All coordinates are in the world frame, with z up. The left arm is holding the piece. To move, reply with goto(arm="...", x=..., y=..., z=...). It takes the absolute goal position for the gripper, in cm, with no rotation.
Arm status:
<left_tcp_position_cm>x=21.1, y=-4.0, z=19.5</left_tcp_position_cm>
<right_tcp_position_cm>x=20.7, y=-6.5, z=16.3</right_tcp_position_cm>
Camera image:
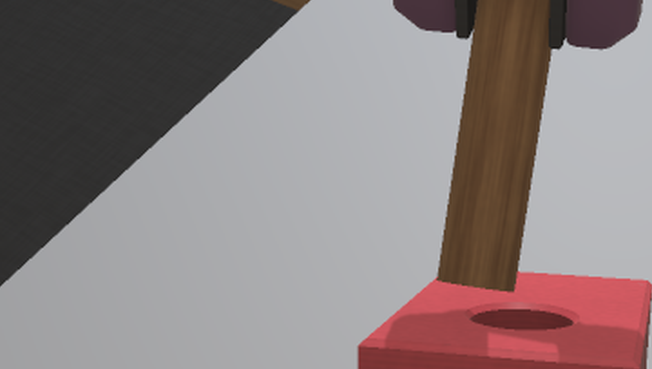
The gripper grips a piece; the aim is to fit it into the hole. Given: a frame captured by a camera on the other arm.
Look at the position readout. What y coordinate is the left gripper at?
-4.0 cm
